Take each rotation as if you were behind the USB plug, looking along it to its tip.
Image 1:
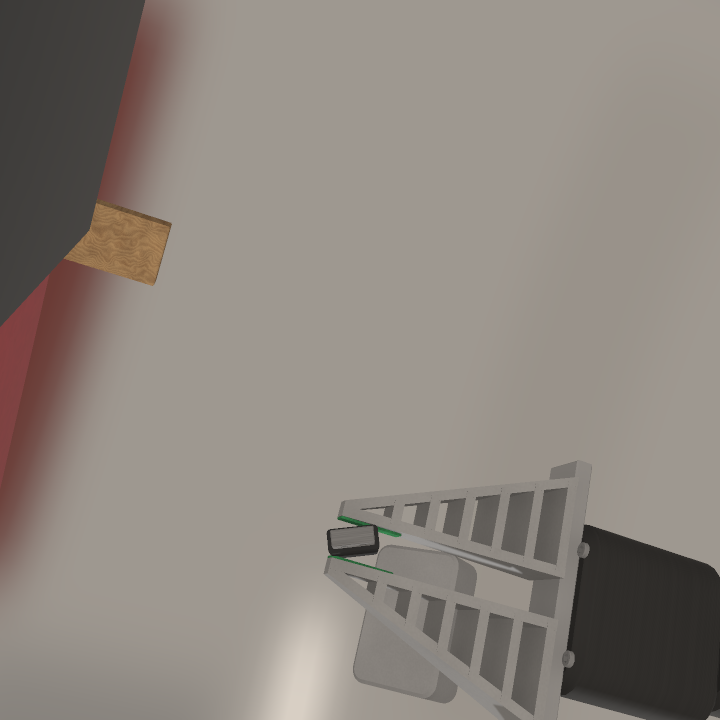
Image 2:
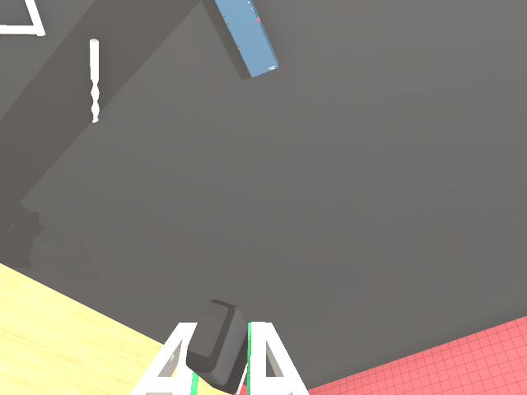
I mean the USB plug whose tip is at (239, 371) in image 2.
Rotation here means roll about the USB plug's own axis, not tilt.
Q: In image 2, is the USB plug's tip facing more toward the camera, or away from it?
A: away

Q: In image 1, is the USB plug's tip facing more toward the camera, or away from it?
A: toward

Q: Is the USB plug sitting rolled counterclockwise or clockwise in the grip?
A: clockwise
